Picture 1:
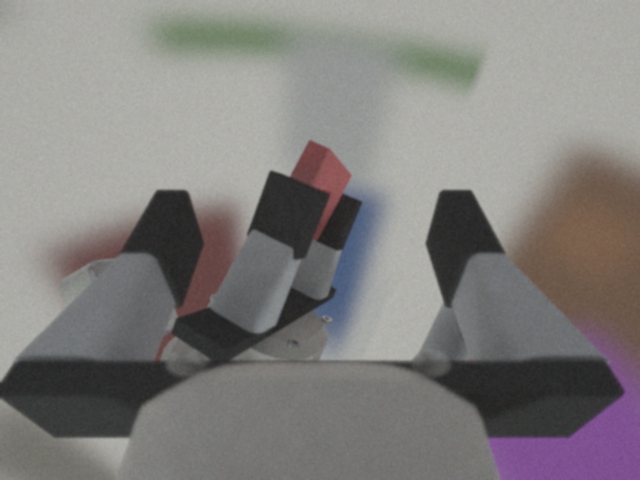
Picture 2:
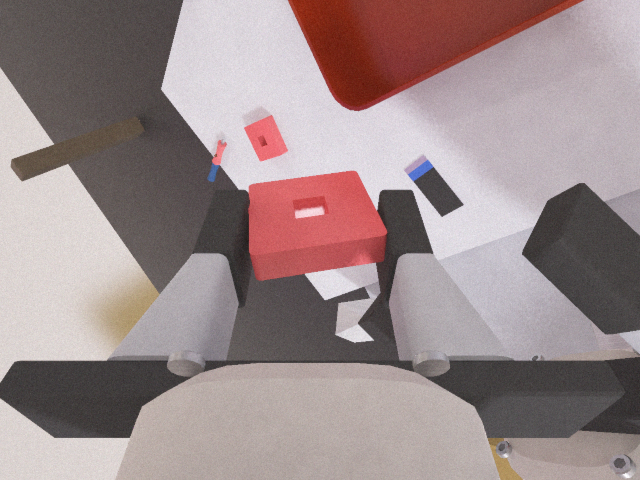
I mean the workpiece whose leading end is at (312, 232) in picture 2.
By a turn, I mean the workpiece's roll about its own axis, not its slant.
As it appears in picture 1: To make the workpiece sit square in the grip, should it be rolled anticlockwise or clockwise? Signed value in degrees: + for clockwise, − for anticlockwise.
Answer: -9
